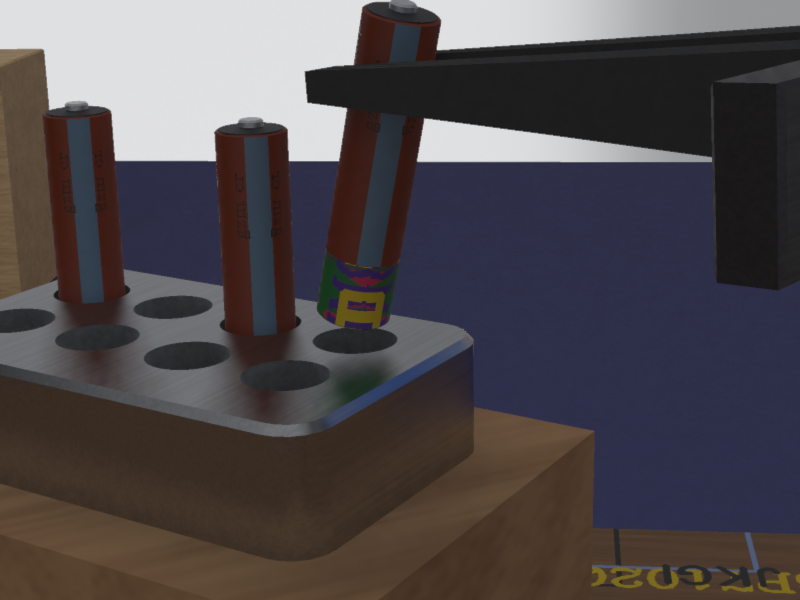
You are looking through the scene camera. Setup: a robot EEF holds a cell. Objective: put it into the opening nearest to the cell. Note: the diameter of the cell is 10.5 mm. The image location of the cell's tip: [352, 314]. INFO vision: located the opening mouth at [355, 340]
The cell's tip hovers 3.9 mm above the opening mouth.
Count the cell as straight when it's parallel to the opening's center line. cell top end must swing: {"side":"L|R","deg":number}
{"side":"L","deg":10}
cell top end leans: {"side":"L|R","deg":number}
{"side":"R","deg":10}
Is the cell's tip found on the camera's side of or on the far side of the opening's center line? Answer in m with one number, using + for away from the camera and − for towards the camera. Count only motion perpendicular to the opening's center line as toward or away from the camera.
-0.0003
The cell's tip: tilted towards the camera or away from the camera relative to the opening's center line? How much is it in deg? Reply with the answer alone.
Away, 8°
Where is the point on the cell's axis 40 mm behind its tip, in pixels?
[397, 41]
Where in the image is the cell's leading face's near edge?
[352, 330]
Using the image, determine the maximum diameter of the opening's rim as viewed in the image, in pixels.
85 px
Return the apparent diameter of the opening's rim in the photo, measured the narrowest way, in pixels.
27 px
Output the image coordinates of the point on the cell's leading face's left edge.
[317, 310]
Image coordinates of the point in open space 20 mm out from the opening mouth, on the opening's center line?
[350, 203]
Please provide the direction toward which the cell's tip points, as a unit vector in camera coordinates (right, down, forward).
[-0.16, 0.90, 0.41]
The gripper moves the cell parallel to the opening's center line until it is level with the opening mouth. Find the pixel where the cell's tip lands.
[353, 340]
